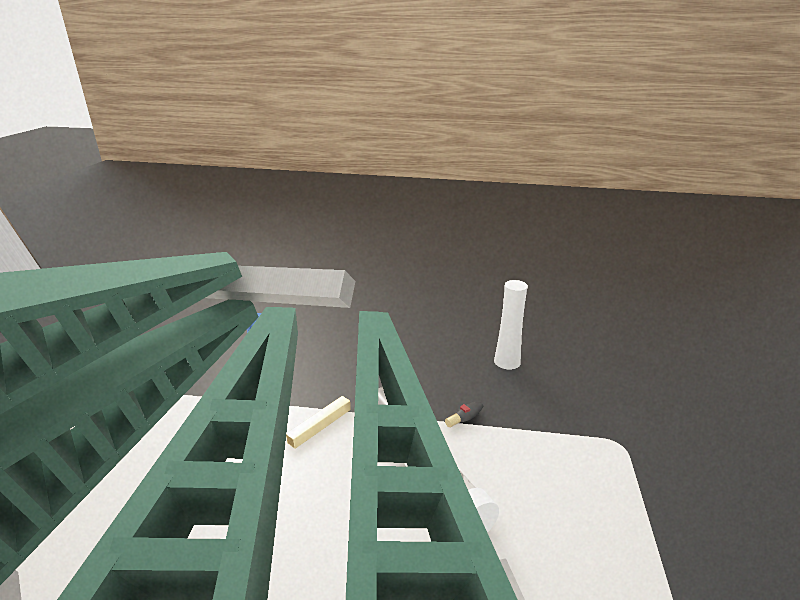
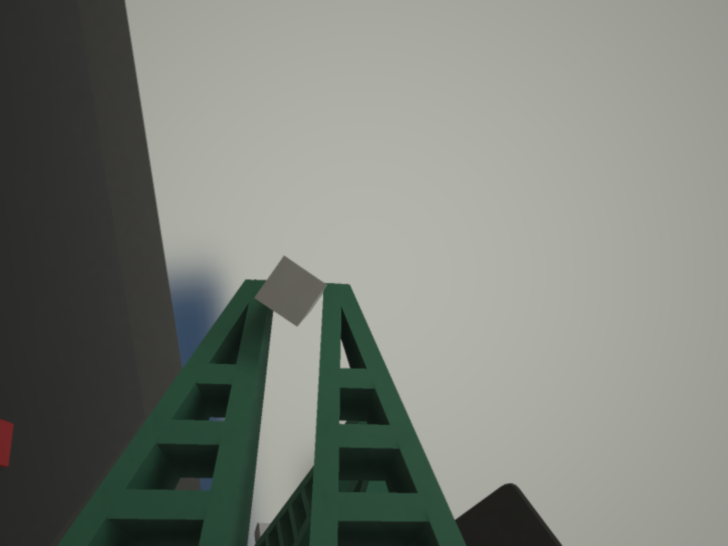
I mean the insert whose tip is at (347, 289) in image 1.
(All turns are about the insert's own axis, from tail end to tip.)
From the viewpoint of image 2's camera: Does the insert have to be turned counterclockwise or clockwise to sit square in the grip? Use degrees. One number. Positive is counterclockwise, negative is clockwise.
32

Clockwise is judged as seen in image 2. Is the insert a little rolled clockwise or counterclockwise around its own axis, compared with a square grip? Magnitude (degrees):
32° clockwise

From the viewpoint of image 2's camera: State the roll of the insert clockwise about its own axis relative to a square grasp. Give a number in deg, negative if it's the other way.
32

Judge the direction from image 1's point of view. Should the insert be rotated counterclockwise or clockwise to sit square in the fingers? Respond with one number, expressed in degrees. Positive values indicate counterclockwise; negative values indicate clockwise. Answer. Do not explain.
-32
